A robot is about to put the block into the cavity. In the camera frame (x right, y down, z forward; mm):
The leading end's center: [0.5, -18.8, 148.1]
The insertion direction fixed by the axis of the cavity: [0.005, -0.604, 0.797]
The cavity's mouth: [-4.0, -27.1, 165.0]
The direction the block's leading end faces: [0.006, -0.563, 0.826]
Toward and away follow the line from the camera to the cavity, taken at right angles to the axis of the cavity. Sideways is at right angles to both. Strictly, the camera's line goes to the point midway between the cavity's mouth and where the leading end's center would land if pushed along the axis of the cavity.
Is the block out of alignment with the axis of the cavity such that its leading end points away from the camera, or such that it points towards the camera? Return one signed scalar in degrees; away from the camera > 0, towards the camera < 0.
+2.9
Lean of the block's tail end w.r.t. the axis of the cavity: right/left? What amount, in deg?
0.1° left
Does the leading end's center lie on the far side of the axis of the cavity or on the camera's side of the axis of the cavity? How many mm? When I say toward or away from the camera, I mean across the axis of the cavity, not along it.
3.6 mm to the camera's side
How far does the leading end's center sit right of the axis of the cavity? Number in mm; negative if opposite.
+4.5
